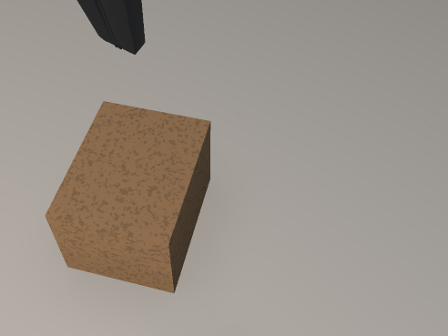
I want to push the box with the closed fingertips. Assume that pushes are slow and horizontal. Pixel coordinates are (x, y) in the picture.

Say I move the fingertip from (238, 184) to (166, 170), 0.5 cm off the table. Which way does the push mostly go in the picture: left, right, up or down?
left

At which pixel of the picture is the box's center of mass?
(138, 195)

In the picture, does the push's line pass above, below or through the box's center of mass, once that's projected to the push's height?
Above it

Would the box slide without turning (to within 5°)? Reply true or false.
false
